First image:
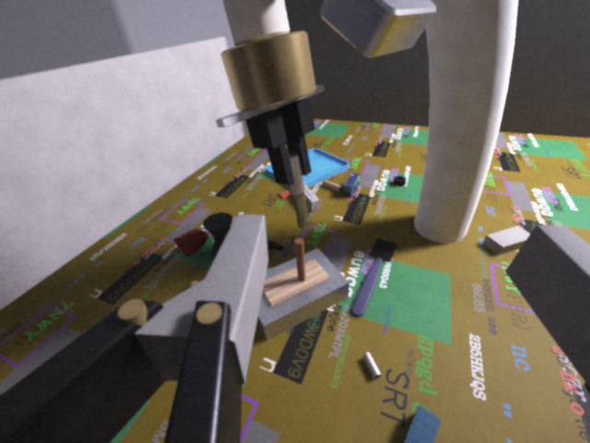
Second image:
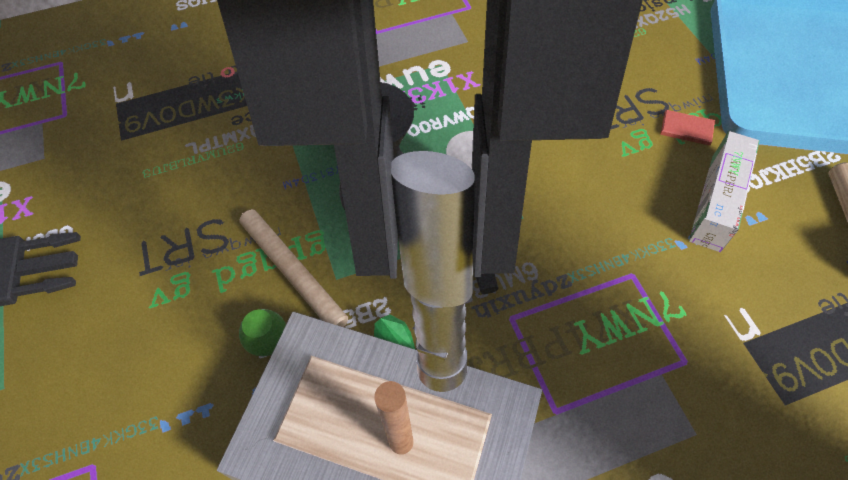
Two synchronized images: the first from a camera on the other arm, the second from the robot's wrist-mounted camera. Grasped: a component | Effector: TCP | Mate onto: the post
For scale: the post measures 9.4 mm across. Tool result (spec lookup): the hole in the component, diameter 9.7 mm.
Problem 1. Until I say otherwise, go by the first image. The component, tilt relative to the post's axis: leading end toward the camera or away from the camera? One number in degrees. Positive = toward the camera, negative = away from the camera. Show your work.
Leading end at (304, 225)
50 mm back along its center line: (295, 183)
If it were straight, that would be at (302, 185)
The difference has a component of 2.6 px away from the camera
At about 0.51 px/mm, that's 2.6 / 0.51 = 5.1 mm
Its back end leans asin(5.1 / 50) = 6° that way, so its leading end points toward the camera
=> 6

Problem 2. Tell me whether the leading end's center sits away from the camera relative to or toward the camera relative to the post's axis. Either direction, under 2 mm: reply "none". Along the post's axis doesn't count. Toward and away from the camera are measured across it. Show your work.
The first image: leading end at (304, 225), post at (299, 241)
The second image: leading end at (442, 369), post at (389, 396)
Let g be the gap along the axis, d the offset away from the first image's camera, and s the offset to the right in the first image
s ≈ 7.2 mm
In the first image it looks 16.7 mm out along the axis: 0.75 g + 0.67 d - 0.01 s = 16.7
In the second image it looks 16.5 mm across the axis (right is positive): 0.88 d + 0.48 s = 16.5
Solving: g = 9.1 mm, d = 14.8 mm
=> away

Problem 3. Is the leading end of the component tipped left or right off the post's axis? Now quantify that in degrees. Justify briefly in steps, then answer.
Leading end at (304, 225)
50 mm back along its center line: (295, 183)
If it were straight, that would be at (302, 185)
The difference has a component of 7.0 px left
At about 1.01 px/mm, that's 7.0 / 1.01 = 6.9 mm
Its back end leans asin(6.9 / 50) = 8° that way, so its leading end points right
=> right, 8 degrees
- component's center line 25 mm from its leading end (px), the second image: (439, 322)
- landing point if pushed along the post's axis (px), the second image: (442, 379)
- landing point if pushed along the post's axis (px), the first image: (305, 231)

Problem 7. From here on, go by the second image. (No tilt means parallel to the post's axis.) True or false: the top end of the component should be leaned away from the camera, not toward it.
False

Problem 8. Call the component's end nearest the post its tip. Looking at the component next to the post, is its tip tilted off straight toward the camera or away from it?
Its tip is tilted off toward the camera.
